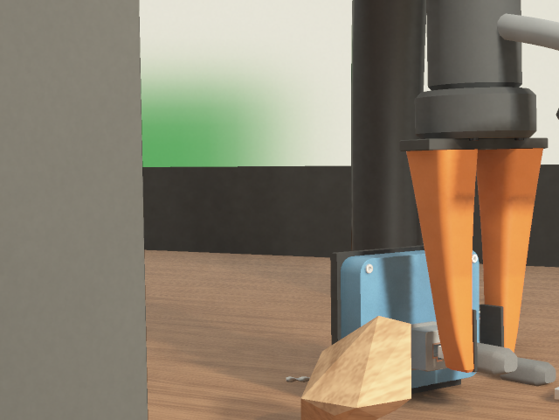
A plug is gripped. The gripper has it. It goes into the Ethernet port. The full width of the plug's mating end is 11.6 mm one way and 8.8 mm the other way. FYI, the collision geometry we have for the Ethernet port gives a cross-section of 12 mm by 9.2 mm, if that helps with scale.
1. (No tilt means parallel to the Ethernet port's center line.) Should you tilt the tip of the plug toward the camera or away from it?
away

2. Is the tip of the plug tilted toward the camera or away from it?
toward

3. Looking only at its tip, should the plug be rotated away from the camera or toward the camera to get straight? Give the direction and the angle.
Away from the camera, 3°
